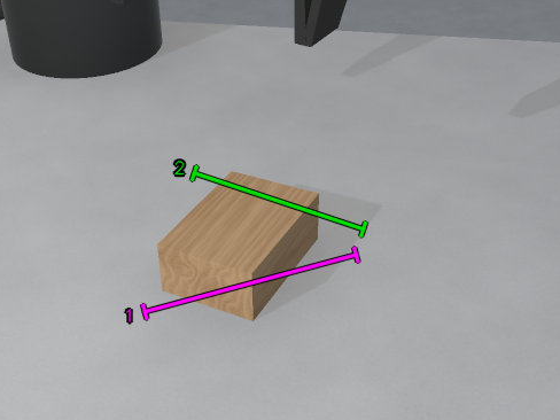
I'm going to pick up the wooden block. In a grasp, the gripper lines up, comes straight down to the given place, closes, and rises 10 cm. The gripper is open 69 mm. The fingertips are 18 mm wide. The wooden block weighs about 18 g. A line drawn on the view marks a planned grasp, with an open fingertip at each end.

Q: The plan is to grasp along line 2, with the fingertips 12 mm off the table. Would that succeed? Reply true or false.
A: true
